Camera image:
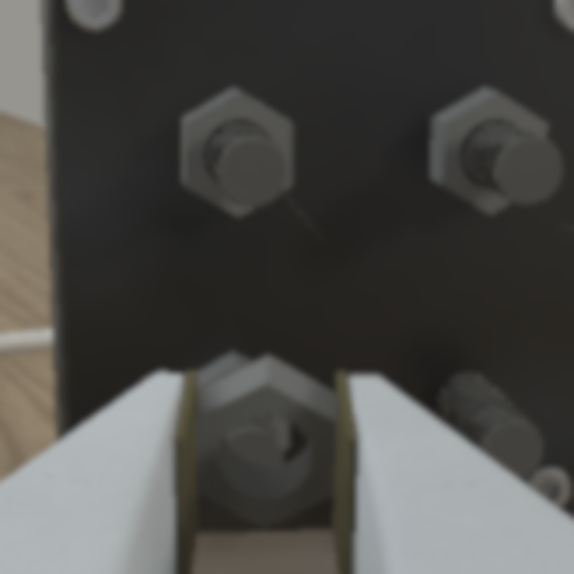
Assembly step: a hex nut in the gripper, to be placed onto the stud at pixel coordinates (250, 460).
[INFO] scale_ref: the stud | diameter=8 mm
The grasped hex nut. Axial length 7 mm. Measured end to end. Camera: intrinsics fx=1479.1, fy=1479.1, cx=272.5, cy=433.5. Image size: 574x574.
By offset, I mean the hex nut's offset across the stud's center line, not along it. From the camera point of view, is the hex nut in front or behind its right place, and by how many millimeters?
In front, 12.9 mm
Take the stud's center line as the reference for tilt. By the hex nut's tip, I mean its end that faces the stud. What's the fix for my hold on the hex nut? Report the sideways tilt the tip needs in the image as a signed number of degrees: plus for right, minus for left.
-11°
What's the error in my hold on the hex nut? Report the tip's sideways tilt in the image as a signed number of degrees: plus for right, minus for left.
11°
